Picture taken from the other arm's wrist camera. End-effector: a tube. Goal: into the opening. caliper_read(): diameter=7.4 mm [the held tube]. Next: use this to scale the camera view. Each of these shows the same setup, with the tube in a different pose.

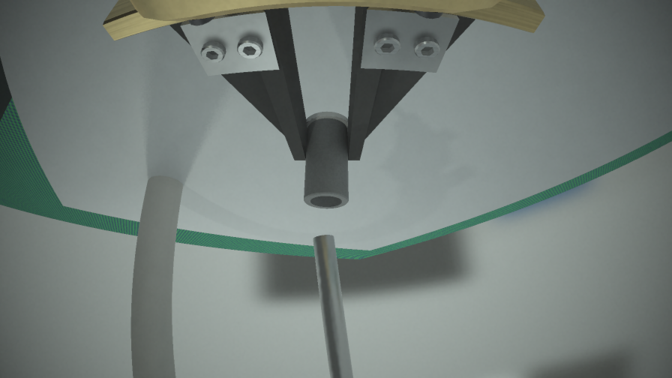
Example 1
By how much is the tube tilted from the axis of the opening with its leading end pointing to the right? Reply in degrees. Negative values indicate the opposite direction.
-7

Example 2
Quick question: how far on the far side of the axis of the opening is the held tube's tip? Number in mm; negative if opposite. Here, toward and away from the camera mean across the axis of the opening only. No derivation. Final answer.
0.8
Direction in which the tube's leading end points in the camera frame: [-0.13, -0.90, 0.42]

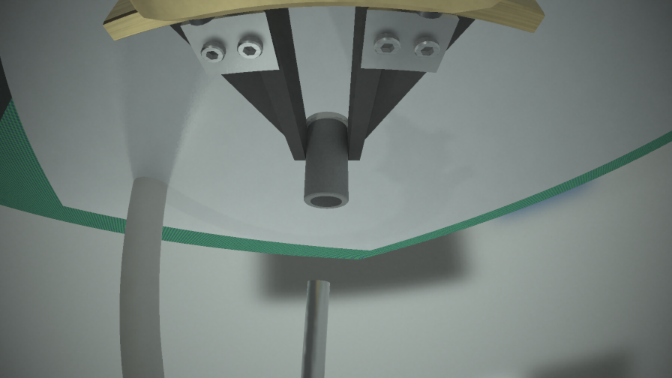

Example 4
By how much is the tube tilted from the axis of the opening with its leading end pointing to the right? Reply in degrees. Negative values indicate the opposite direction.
3
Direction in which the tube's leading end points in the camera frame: [0.05, -0.86, 0.51]

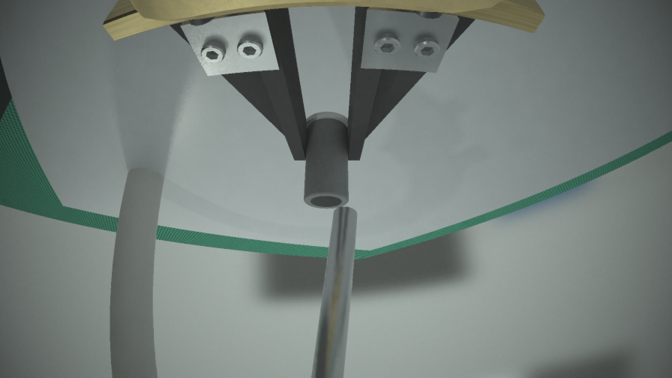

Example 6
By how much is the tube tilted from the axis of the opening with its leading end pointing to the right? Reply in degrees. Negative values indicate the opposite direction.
6

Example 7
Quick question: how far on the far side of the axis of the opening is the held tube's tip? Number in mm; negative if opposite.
-13.2
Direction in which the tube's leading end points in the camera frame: [0.10, -0.74, 0.66]

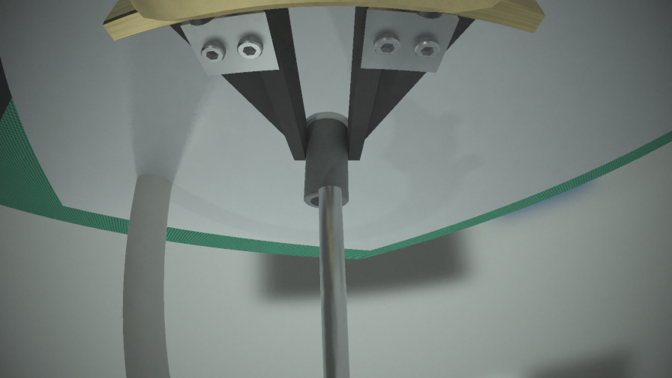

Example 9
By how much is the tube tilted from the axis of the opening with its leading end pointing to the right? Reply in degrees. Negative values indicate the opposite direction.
-2

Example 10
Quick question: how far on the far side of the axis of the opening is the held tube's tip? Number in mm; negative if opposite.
-11.4
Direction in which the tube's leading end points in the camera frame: [-0.04, -0.90, 0.43]

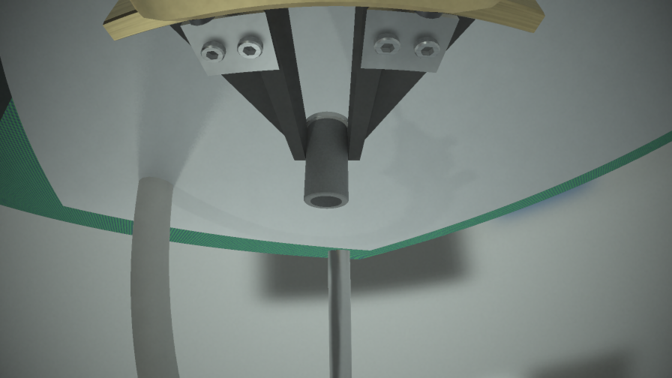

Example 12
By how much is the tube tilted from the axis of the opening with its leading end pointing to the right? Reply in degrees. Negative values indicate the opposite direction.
-1

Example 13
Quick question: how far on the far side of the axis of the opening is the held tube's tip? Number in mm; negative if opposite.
-0.9
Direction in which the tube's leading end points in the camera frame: [-0.01, -0.94, 0.34]

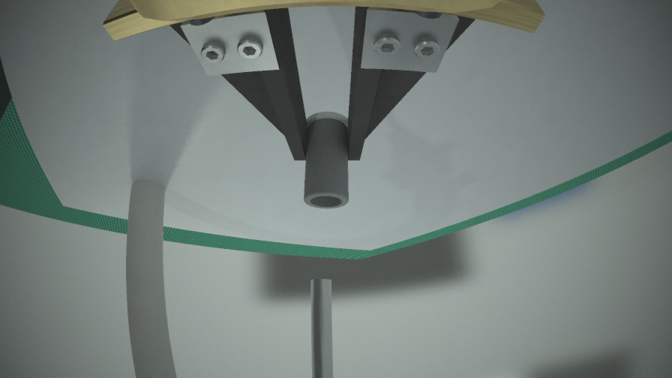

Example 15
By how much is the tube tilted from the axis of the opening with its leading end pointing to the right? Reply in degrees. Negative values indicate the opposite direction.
-1

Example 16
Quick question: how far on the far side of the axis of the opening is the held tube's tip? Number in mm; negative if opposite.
7.2
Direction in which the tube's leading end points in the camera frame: [-0.02, -0.91, 0.41]

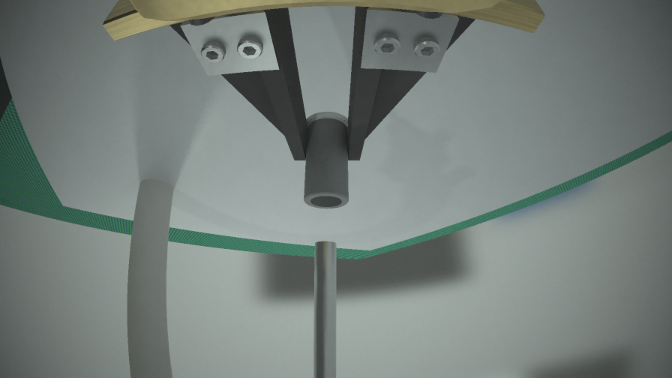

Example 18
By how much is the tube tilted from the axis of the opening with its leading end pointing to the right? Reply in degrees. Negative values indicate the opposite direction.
0

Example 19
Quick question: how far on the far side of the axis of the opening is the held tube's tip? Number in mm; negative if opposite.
0.0
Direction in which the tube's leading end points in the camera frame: [0.00, -0.92, 0.39]

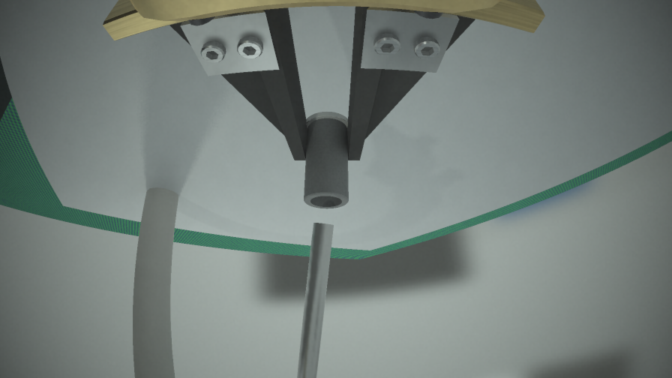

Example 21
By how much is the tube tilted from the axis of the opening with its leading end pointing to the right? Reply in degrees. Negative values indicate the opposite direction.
6

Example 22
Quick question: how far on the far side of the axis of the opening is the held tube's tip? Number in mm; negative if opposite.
2.7
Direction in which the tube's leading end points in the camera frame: [0.11, -0.98, 0.19]
